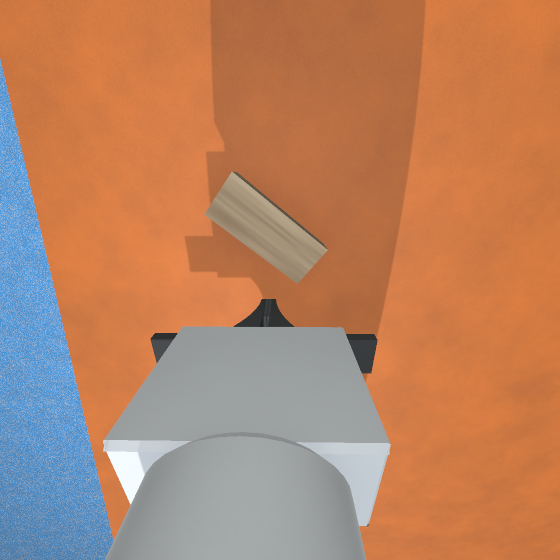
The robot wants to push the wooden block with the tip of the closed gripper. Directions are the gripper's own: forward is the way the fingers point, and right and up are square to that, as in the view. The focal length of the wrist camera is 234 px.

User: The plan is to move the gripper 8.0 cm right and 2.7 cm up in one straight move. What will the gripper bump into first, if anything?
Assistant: Nothing
